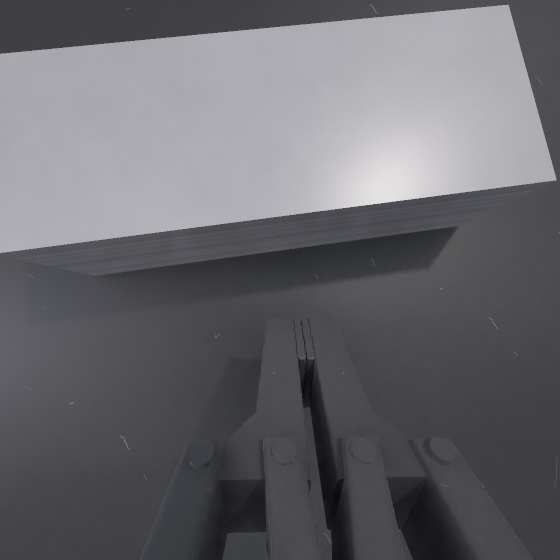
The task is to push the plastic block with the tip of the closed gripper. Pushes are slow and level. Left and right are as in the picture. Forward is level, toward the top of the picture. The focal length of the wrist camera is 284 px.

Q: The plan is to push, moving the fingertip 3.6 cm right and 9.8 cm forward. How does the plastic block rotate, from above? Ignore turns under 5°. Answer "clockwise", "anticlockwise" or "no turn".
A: anticlockwise
